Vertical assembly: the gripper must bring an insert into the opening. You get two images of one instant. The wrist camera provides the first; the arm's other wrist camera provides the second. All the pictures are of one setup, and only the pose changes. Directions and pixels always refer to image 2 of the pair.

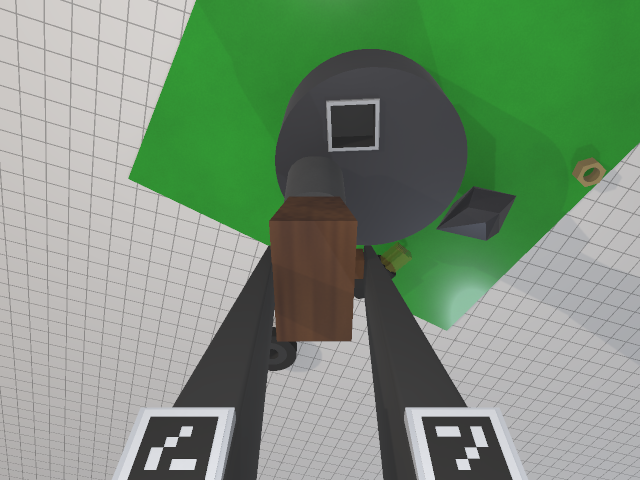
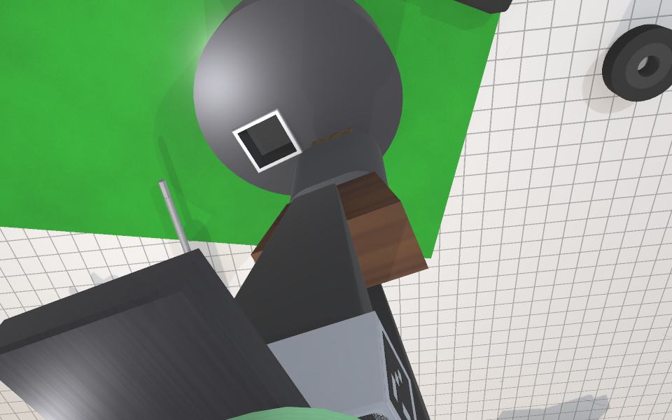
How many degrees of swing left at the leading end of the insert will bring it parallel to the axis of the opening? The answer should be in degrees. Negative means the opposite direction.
+2.4
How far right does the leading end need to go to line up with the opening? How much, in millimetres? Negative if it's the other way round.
-31.7
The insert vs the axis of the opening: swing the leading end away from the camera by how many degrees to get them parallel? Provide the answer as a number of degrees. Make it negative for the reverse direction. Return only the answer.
-0.4
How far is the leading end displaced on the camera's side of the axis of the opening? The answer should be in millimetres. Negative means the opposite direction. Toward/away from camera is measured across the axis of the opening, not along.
-2.5
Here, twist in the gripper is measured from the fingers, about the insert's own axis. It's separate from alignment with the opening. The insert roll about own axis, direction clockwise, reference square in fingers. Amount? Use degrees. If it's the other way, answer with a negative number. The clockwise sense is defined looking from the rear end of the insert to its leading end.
0.0
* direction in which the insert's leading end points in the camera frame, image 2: [0.00, -0.52, 0.85]

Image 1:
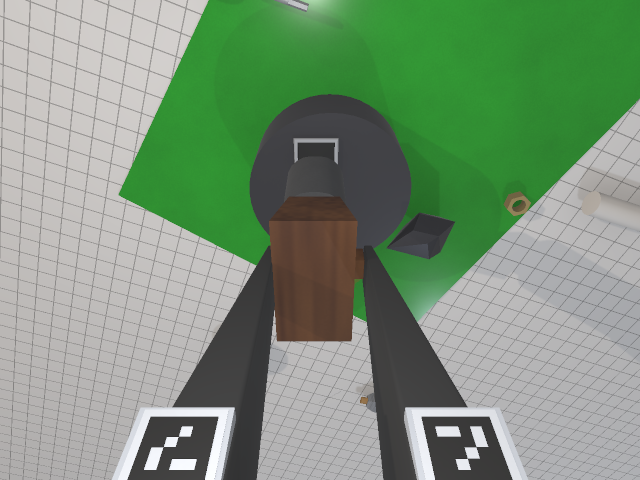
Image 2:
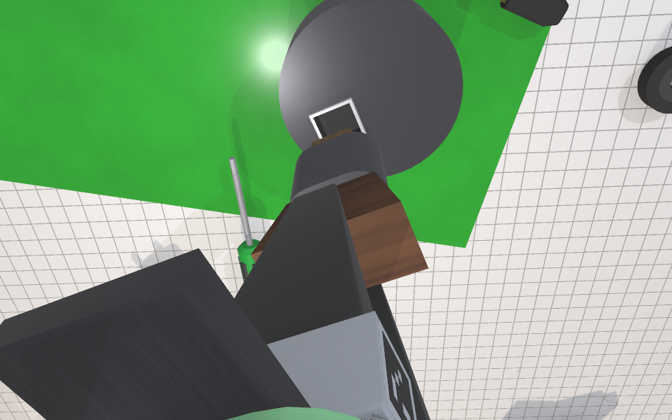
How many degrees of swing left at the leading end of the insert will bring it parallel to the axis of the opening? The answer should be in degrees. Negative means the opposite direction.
0.0
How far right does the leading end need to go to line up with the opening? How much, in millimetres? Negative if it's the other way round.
0.0
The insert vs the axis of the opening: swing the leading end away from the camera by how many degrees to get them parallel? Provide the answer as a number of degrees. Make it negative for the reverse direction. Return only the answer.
0.0
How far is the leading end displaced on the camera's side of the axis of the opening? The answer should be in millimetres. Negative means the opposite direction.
0.0
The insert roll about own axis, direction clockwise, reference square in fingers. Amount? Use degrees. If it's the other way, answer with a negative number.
0.0
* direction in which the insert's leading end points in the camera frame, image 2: [0.00, -0.52, 0.85]

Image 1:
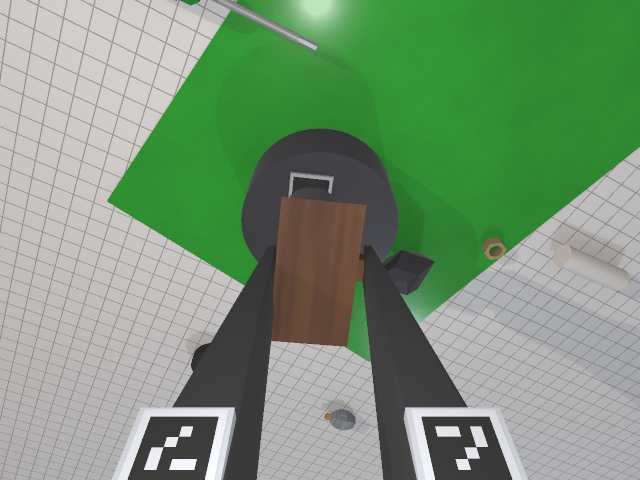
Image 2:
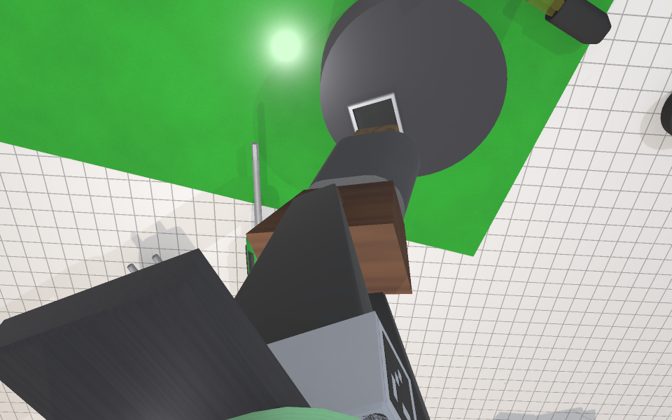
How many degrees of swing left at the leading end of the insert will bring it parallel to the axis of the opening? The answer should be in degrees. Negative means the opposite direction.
+17.8
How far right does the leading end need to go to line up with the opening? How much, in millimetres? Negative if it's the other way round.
-0.2
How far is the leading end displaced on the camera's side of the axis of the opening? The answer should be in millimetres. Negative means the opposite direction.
+0.3
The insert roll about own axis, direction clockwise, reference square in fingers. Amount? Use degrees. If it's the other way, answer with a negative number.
+6.3
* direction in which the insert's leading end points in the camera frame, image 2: [0.28, -0.56, 0.78]

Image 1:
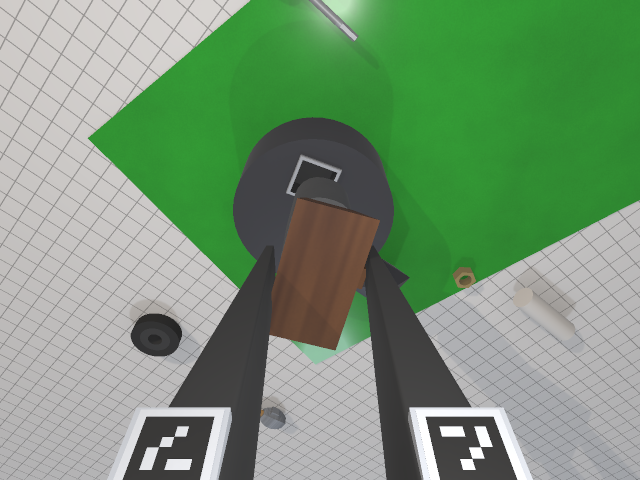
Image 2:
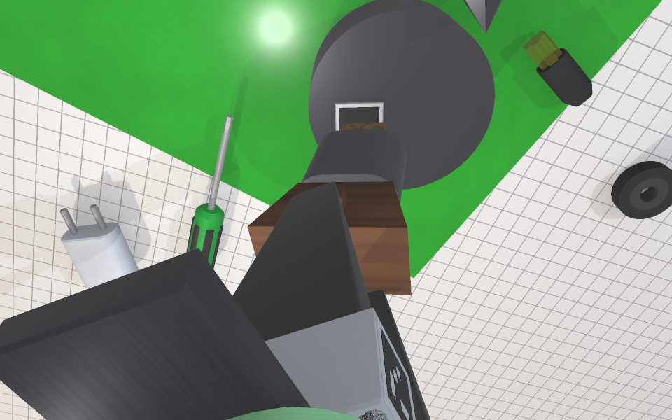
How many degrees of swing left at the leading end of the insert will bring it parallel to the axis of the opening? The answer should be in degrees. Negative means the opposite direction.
+11.2
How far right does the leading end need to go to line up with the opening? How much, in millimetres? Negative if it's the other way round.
-2.3
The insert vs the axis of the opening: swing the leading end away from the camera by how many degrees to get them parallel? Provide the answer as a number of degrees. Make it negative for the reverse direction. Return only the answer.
+2.4
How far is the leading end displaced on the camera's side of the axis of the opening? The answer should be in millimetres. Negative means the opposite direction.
+2.5
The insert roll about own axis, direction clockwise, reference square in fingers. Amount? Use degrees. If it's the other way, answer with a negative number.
+15.8
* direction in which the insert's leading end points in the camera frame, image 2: [0.19, -0.57, 0.80]

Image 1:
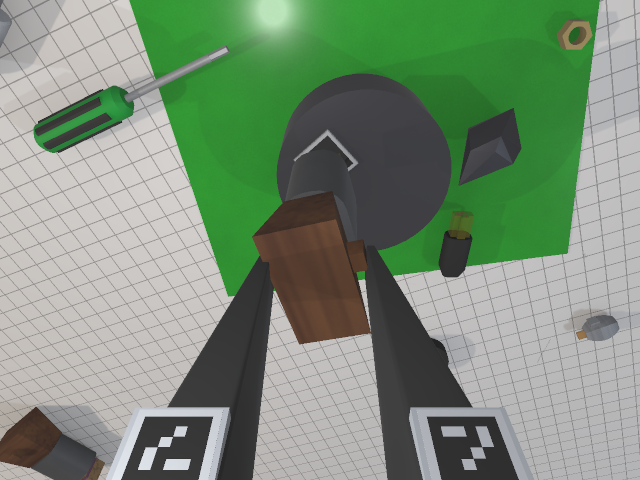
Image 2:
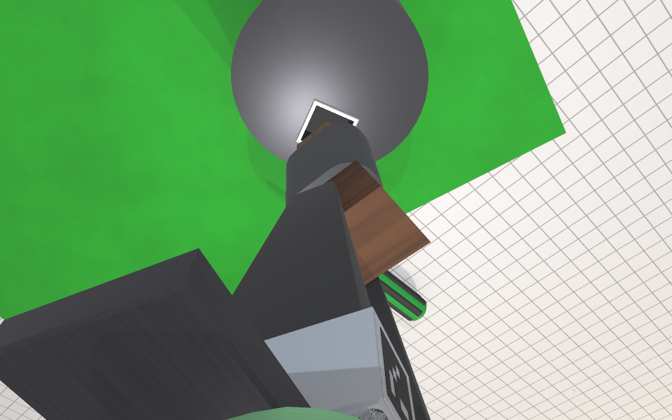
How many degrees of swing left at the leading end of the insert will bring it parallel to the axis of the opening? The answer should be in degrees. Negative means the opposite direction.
-5.0
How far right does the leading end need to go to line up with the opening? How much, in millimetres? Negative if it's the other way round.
+0.1
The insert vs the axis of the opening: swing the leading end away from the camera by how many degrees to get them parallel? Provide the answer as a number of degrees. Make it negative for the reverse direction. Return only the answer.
0.0
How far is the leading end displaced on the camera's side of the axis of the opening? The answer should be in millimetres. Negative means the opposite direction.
-0.2
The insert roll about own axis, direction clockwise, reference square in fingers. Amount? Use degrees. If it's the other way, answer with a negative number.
-15.8
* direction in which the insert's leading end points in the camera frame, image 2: [-0.08, -0.54, 0.84]

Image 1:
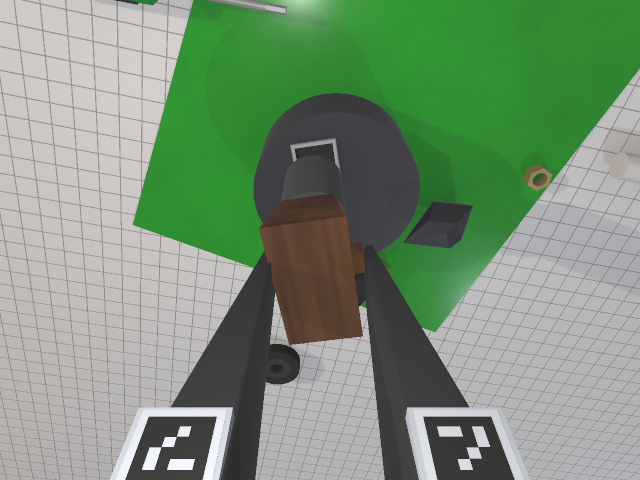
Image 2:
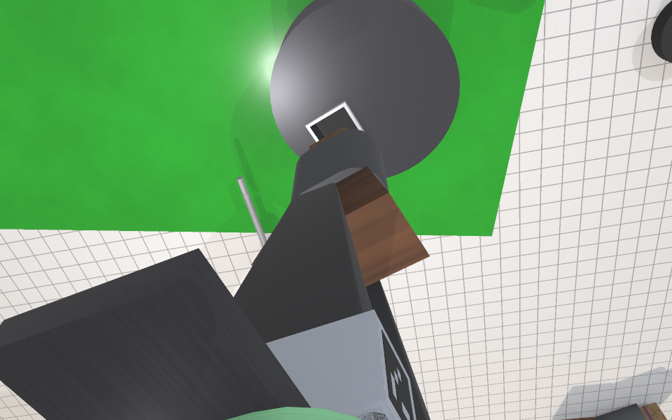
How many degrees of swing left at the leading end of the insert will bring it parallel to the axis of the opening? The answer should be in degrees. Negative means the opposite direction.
-0.1
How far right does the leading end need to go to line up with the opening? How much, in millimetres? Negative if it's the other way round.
-0.3
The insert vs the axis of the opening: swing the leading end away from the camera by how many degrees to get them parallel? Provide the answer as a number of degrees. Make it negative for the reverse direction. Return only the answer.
-0.1
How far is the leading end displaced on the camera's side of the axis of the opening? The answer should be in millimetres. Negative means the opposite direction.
+0.1
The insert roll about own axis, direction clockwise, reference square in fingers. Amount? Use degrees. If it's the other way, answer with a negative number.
-8.8
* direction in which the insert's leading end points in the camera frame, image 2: [0.00, -0.52, 0.86]
